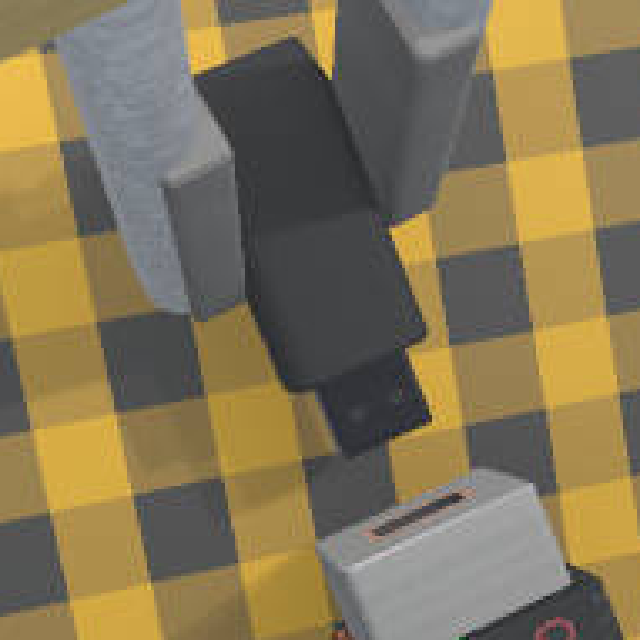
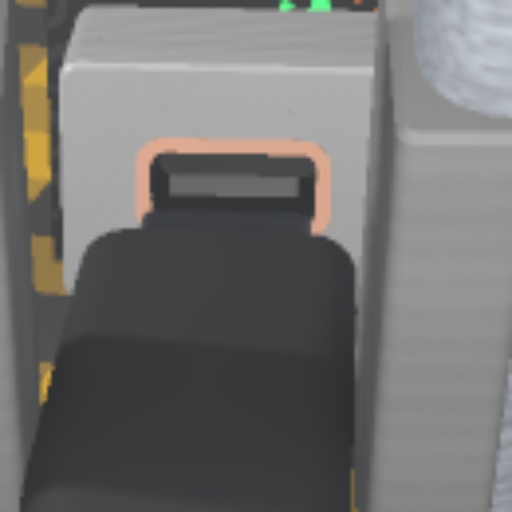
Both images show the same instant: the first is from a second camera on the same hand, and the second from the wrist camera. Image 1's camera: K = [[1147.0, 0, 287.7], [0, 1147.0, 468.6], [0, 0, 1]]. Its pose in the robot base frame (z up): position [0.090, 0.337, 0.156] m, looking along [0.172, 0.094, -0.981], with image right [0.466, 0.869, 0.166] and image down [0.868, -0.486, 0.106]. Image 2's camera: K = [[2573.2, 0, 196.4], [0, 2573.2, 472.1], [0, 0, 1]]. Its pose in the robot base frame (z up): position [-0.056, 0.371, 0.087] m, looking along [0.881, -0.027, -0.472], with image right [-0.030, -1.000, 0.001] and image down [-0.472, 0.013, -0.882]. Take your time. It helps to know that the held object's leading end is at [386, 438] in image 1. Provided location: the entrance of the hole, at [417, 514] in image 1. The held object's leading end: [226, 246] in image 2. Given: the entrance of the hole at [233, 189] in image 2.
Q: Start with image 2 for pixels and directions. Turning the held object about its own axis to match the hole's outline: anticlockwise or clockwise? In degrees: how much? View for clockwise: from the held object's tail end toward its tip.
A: 0°
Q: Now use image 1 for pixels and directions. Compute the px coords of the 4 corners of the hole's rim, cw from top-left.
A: [368, 531], [453, 491], [468, 497], [379, 538]
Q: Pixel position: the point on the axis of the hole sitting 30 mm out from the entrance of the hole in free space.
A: [329, 301]
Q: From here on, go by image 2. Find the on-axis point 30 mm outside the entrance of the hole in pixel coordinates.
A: [212, 358]
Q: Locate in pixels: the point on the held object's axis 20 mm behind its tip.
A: [209, 365]
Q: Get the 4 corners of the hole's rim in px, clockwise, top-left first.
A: [150, 151], [316, 155], [314, 227], [150, 223]
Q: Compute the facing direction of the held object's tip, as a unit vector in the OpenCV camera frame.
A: [0.06, -0.47, 0.88]
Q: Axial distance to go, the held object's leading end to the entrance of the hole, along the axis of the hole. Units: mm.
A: 11 mm
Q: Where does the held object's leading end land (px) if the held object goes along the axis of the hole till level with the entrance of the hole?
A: [233, 190]
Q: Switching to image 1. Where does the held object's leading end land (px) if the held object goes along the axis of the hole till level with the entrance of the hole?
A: [417, 514]
